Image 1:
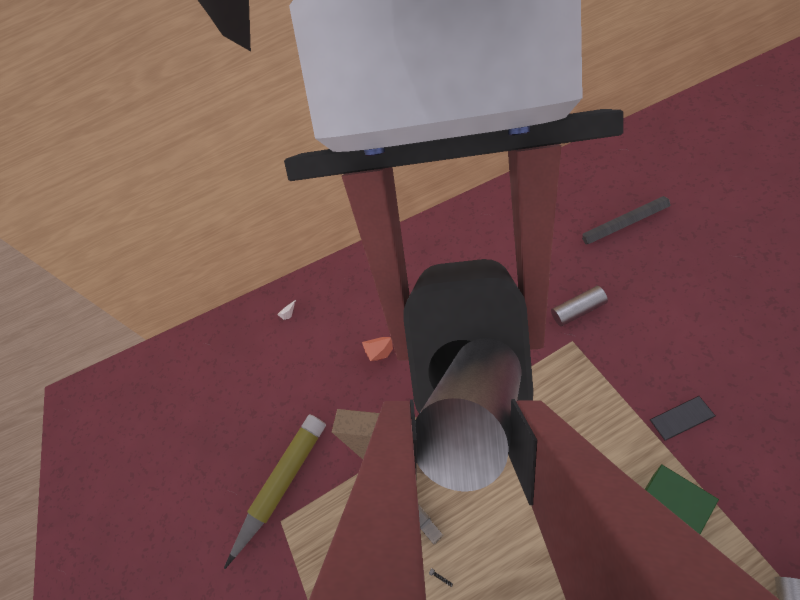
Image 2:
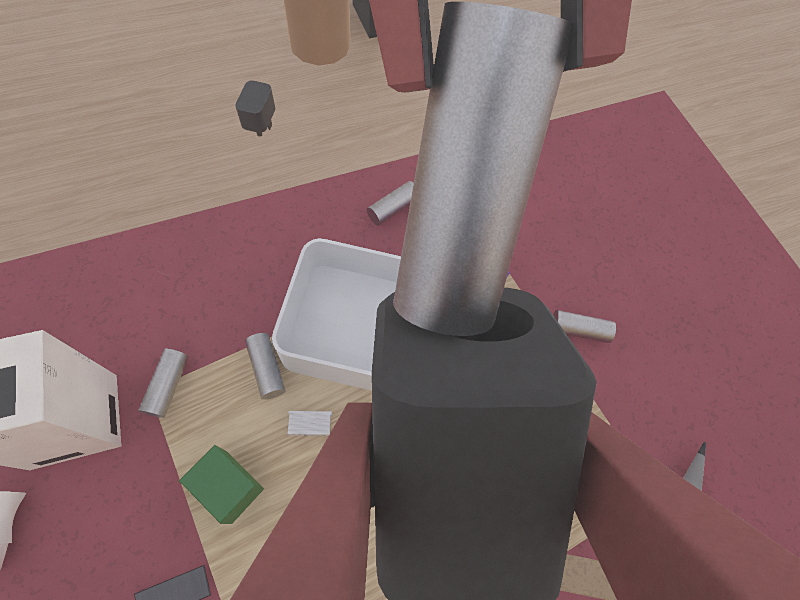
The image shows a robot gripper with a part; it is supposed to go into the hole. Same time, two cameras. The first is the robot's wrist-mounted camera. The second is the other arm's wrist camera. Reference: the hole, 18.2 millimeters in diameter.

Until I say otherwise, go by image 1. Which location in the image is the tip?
(486, 370)
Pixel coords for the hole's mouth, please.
(462, 372)
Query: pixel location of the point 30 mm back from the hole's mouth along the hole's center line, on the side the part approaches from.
(462, 421)
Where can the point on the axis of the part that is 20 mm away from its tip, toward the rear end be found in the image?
(476, 397)
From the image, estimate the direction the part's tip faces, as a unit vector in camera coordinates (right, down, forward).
[0.28, -0.17, 0.95]
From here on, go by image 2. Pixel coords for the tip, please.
(443, 309)
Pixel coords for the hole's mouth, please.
(480, 317)
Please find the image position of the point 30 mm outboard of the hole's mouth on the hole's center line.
(492, 136)
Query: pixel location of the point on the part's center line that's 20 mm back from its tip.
(469, 194)
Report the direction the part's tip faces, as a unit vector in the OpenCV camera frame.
[-0.16, 0.89, 0.42]
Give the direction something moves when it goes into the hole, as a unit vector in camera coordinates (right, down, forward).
[0.00, 0.92, 0.38]
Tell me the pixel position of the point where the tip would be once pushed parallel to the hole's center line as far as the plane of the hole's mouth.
(443, 319)
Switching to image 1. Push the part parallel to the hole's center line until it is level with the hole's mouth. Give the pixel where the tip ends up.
(486, 368)
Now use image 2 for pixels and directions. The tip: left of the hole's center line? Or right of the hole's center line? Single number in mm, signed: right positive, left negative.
-6
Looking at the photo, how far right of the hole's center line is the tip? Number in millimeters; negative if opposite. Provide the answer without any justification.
-6
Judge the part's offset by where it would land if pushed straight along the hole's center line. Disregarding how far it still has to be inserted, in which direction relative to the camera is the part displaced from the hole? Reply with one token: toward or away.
toward
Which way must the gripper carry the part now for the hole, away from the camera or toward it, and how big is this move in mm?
Away from the camera, 1 mm.
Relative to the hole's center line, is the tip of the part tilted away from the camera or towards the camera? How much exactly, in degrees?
1.5° away
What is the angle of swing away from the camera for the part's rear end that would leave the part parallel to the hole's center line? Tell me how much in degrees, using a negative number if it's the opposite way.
1.5
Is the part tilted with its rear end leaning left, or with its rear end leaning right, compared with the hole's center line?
right
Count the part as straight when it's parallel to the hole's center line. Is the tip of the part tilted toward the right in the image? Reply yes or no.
no
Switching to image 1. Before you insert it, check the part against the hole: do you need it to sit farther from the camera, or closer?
Farther
